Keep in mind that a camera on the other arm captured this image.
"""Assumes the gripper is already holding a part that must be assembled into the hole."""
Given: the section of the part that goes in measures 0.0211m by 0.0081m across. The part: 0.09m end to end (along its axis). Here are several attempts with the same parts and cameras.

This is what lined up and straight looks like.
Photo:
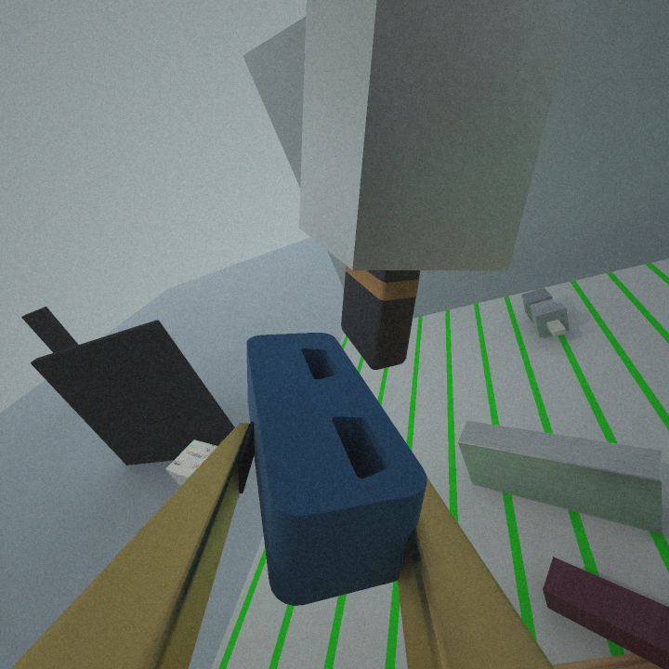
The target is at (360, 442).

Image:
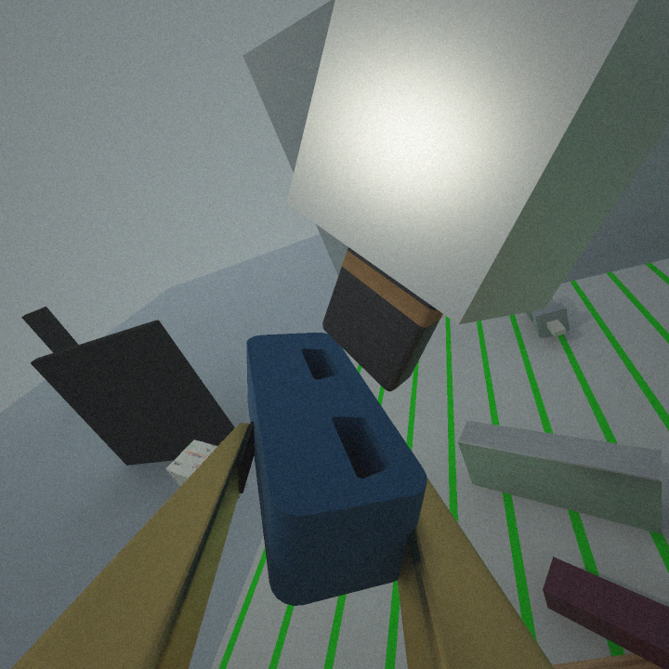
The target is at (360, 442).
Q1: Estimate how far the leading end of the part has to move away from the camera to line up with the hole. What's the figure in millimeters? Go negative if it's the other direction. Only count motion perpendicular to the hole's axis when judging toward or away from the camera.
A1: 7
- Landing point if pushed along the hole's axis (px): (353, 461)

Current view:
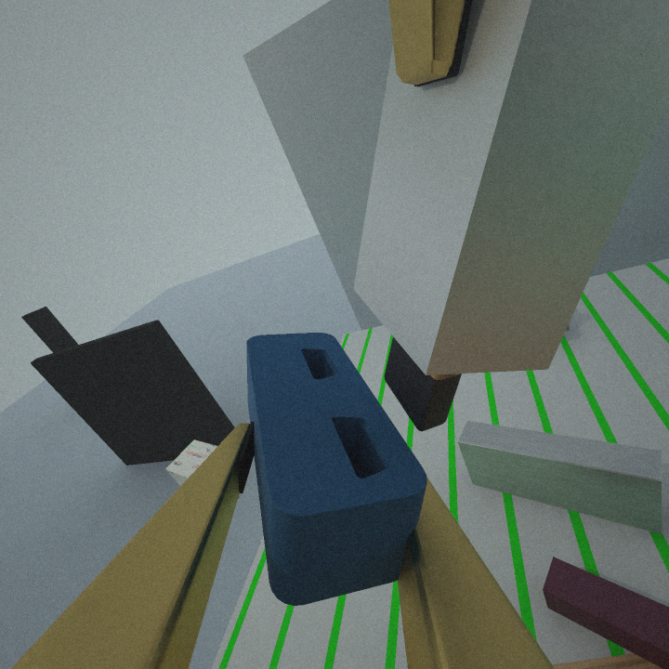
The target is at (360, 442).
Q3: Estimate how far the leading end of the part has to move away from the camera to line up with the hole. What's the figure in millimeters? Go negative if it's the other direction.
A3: -7
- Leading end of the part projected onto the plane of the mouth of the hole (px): (408, 432)

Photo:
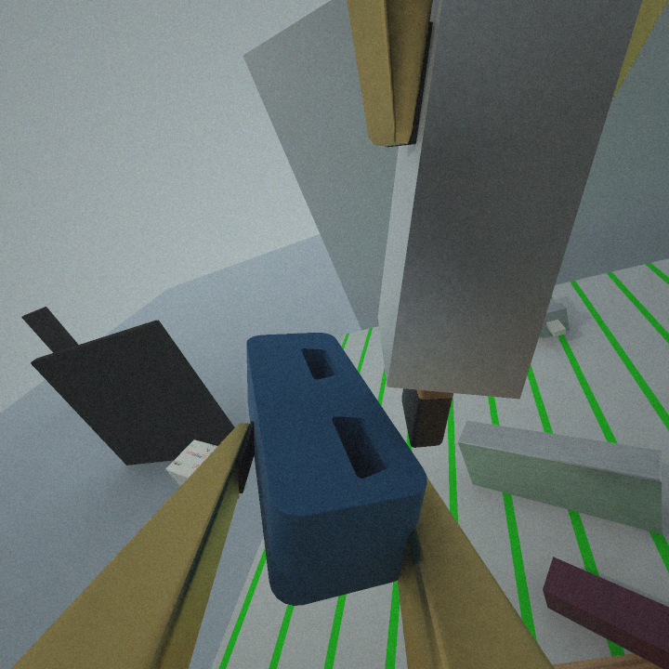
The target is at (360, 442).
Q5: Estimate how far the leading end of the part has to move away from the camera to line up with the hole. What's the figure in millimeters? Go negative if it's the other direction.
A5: -12
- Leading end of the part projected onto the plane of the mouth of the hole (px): (420, 423)

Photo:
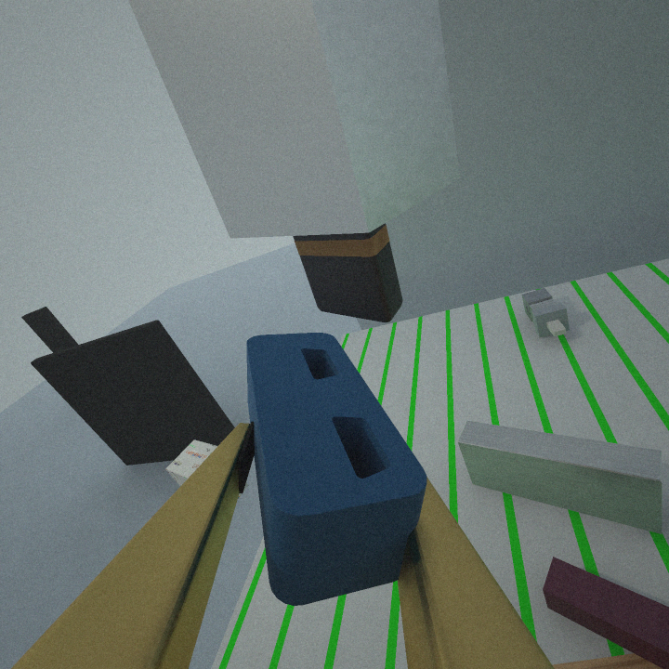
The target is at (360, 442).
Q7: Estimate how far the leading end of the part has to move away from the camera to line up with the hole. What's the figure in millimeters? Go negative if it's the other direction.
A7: -5
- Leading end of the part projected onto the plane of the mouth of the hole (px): (349, 428)

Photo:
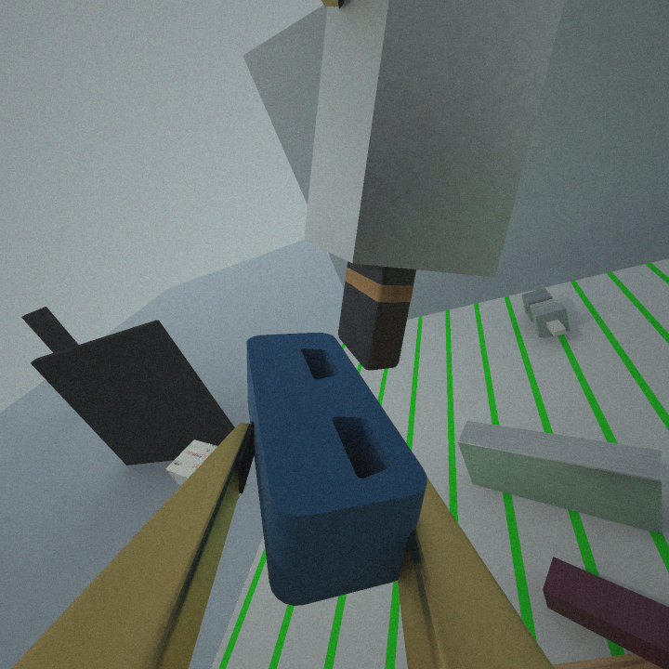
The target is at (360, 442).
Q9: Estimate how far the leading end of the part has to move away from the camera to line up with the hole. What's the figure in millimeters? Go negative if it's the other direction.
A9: -2
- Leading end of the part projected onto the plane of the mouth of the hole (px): (357, 435)

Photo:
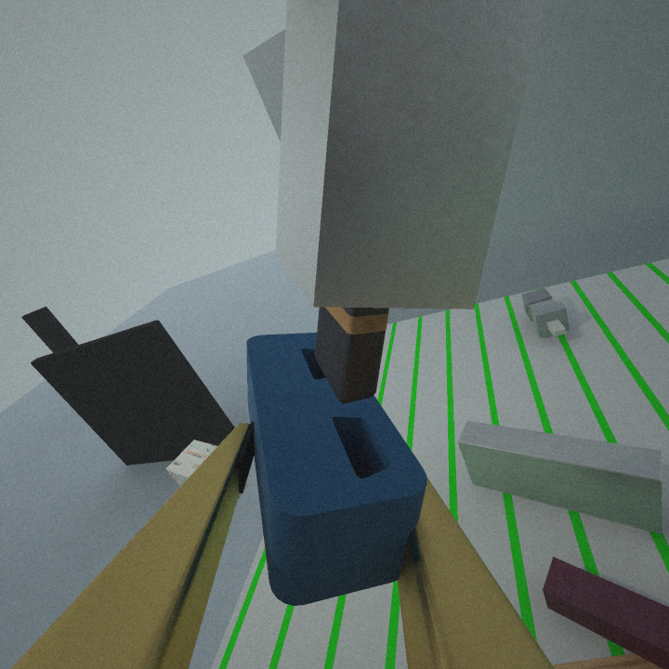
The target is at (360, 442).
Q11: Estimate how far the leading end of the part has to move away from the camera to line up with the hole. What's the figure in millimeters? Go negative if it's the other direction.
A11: 4
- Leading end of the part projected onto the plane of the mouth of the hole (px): (337, 450)

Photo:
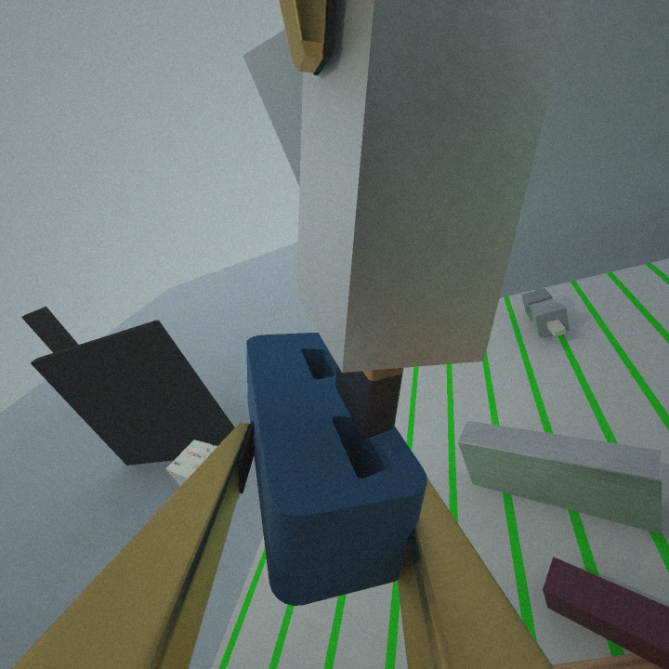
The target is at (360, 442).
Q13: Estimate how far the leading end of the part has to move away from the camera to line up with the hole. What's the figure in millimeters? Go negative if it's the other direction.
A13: 0
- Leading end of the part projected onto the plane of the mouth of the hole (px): (359, 441)
